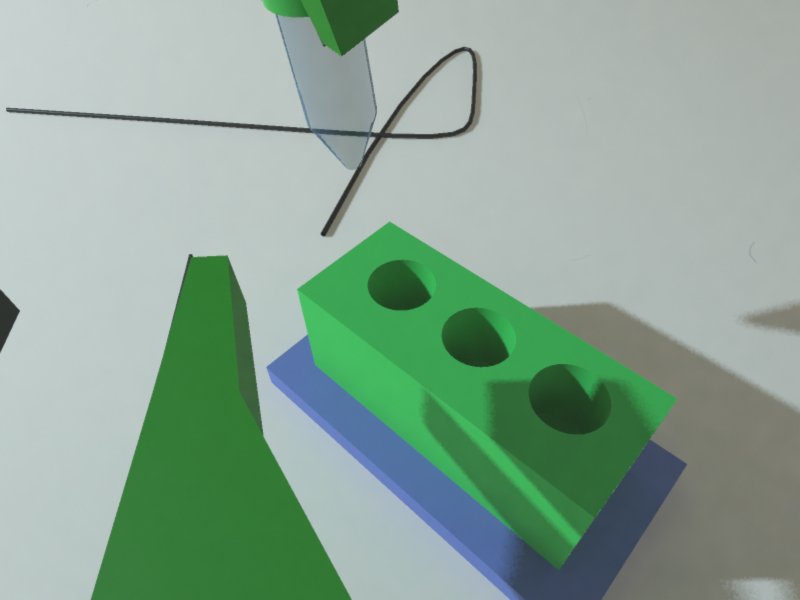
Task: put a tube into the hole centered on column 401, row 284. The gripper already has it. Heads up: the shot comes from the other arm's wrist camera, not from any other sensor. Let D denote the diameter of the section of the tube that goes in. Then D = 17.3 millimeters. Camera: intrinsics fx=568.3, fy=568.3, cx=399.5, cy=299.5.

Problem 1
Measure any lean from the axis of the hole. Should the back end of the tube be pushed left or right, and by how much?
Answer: Right, 5.5°
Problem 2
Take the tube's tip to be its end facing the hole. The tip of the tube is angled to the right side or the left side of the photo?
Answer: It is angled to the right side.
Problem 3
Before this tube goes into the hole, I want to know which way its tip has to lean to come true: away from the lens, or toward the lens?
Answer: Toward the lens
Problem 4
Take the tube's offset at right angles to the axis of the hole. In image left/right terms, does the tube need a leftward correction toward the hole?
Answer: No
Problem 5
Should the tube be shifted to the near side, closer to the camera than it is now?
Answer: Yes
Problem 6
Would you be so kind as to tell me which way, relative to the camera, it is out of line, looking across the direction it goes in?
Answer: Away from the camera
